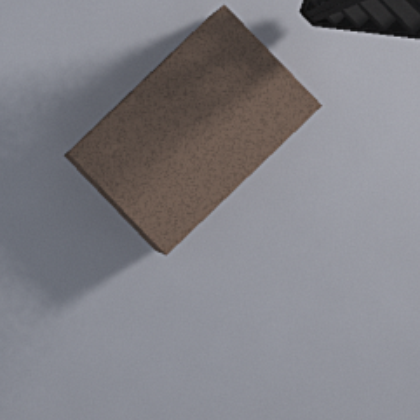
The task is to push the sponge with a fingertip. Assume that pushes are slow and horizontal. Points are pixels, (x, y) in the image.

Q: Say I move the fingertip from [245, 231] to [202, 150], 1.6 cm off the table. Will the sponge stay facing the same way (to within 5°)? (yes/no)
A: yes
